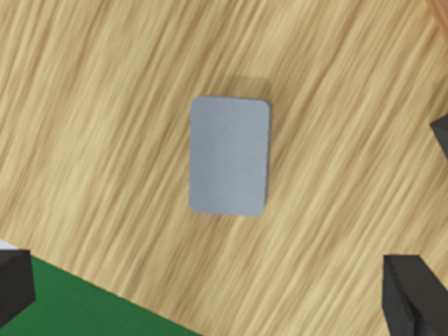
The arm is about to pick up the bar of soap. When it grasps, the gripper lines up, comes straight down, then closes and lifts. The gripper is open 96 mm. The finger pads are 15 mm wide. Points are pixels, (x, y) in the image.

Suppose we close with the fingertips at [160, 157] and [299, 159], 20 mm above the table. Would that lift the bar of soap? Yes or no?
Yes
